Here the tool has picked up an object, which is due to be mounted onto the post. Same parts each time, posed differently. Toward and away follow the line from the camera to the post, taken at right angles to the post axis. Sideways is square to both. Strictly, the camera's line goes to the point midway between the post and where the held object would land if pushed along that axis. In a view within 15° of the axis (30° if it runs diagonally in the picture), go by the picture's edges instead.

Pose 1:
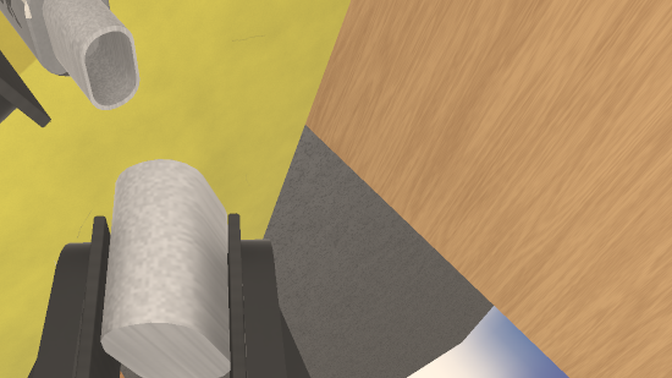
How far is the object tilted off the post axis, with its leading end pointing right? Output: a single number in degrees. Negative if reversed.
30.9
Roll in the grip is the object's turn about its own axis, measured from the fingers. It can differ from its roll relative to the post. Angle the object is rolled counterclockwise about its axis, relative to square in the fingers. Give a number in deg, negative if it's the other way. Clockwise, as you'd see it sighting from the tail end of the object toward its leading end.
20.8
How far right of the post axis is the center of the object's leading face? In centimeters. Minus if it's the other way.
-0.64
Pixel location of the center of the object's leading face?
(173, 201)
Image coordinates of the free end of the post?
(111, 70)

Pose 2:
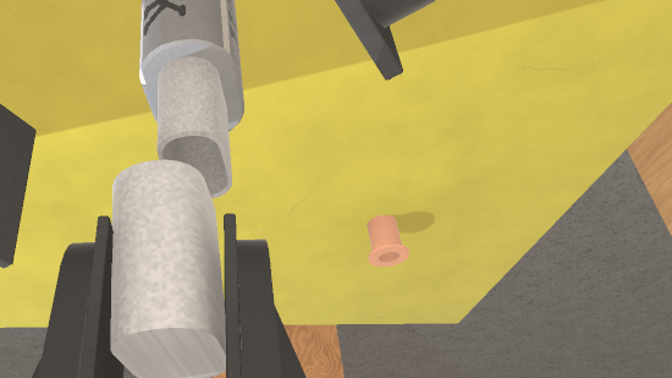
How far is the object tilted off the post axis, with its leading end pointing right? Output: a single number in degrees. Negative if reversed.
-2.0
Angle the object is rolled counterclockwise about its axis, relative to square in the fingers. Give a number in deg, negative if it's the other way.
10.4
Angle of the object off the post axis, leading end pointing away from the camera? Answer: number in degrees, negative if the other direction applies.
-1.2
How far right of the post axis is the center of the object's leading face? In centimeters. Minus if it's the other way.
-0.52
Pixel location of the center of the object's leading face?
(166, 200)
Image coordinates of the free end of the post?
(196, 168)

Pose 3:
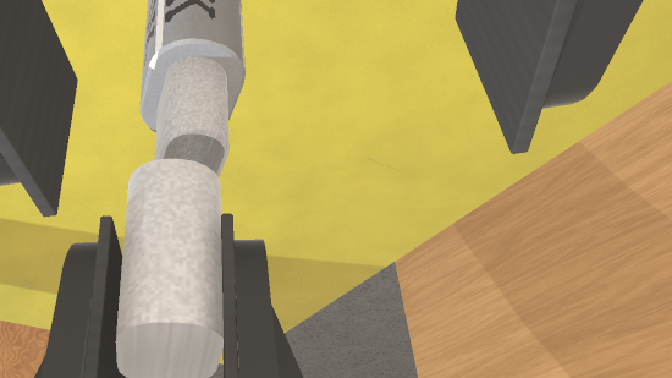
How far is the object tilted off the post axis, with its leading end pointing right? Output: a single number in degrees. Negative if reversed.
0.0
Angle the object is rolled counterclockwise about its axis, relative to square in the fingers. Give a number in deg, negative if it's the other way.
-6.8
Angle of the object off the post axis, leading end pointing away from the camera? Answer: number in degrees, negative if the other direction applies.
0.0
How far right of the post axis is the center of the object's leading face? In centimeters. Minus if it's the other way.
-0.27
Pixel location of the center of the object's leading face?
(173, 201)
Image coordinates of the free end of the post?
(190, 167)
